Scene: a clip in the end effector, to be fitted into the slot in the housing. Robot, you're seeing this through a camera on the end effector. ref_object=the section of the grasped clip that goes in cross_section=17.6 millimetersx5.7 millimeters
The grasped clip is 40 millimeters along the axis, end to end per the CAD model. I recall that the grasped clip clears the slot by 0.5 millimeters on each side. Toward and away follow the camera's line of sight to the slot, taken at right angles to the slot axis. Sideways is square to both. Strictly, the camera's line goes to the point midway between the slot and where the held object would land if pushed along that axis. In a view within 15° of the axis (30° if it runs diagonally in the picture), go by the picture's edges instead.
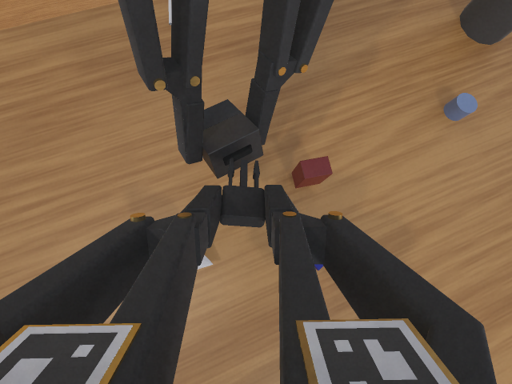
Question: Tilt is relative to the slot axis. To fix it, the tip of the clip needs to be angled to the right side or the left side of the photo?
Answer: It needs to be angled to the left side.
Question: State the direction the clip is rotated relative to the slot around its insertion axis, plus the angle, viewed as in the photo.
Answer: clockwise, 16.9°
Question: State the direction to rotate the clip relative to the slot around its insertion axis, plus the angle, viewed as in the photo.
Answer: counterclockwise, 16.9°
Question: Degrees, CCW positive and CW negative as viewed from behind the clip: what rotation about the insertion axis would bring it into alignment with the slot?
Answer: 16.9°
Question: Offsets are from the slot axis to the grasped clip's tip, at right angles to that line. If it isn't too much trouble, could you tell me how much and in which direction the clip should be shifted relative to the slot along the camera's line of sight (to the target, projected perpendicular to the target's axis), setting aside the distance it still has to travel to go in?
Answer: 3 mm toward the camera
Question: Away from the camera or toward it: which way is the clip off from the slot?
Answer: away
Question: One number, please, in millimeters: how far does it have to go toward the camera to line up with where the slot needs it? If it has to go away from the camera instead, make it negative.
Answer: +3 mm
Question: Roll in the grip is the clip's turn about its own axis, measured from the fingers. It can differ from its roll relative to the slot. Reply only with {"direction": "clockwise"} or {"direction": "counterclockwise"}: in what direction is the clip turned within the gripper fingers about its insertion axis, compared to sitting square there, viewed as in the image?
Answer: {"direction": "clockwise"}
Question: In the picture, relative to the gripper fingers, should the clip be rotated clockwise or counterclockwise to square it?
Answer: It should be rotated counterclockwise.
